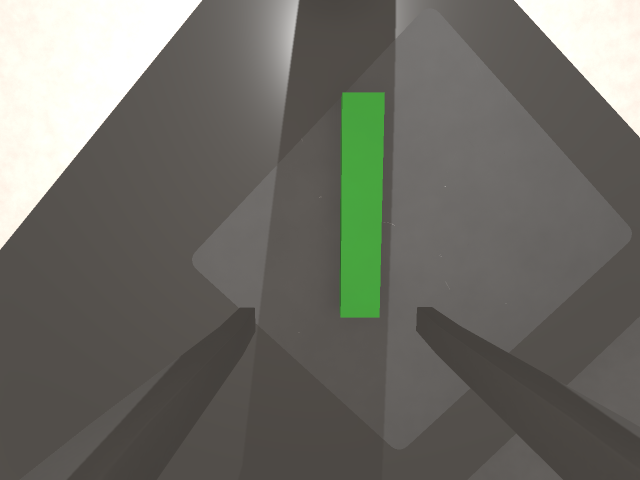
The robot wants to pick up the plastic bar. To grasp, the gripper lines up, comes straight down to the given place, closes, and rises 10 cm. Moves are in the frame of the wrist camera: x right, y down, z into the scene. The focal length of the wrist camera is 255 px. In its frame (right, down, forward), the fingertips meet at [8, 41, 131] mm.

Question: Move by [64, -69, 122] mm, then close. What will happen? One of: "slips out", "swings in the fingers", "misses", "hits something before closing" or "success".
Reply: hits something before closing

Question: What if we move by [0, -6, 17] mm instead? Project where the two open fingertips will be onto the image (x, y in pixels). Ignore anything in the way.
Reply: [262, 301] and [405, 300]

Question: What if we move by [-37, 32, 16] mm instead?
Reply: [198, 366] and [342, 365]

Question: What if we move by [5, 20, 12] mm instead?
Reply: [270, 348] and [417, 348]

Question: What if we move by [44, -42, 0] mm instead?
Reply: [340, 237] and [501, 237]
